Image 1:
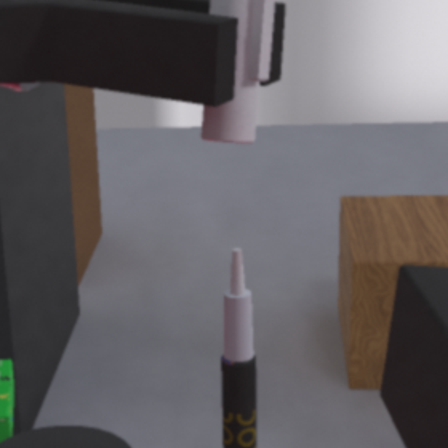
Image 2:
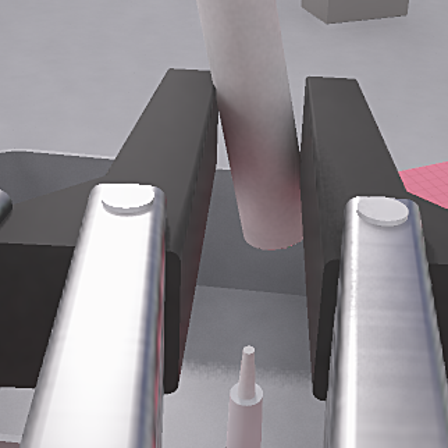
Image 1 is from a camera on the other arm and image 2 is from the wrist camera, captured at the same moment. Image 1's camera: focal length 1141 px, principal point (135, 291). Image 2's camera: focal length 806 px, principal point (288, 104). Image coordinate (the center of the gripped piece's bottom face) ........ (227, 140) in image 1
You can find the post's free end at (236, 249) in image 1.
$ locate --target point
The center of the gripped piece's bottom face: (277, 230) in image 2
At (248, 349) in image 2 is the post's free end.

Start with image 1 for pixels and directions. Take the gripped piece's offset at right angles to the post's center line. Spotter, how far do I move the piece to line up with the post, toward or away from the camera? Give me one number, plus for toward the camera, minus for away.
-3.0 mm
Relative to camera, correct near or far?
Far
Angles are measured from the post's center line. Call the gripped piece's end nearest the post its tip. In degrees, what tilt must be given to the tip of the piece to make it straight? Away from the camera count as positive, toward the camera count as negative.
+10.6°
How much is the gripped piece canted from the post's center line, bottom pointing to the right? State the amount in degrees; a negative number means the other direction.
-5.3
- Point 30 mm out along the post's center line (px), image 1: (234, 101)
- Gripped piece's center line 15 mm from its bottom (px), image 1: (233, 60)
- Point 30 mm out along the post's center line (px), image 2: (257, 190)
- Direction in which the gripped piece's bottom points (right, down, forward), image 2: [0.14, 0.89, 0.42]
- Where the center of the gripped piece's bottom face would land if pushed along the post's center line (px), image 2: (269, 350)
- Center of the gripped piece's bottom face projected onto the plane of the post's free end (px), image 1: (229, 254)
